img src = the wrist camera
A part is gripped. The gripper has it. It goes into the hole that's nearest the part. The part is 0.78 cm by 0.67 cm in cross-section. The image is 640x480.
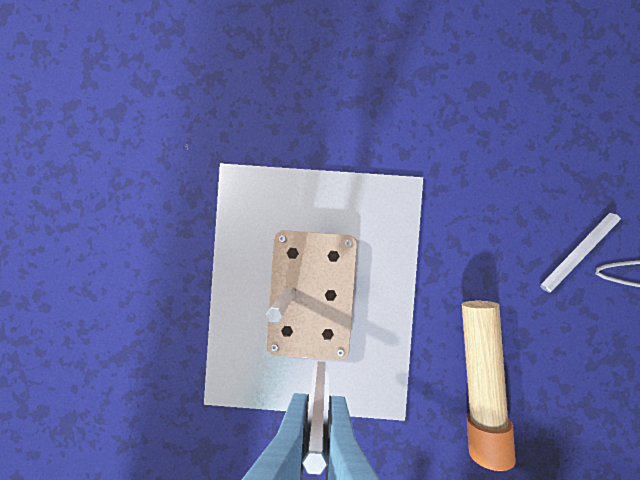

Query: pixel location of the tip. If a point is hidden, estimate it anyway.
[321, 367]

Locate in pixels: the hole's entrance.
[327, 334]

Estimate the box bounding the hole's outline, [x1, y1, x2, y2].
[321, 328, 334, 340]

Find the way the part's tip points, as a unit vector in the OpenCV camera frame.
[0.02, -0.01, 1.00]

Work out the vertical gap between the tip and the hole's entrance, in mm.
40 mm

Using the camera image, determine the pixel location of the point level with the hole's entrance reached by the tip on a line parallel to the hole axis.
[322, 340]

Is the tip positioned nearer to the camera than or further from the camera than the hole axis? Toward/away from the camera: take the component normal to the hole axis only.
Further

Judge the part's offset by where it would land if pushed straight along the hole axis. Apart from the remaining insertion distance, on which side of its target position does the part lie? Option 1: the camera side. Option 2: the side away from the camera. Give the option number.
2

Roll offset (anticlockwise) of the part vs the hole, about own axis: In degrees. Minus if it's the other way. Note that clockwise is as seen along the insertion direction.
1

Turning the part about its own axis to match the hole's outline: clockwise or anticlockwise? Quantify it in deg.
Clockwise, 1°
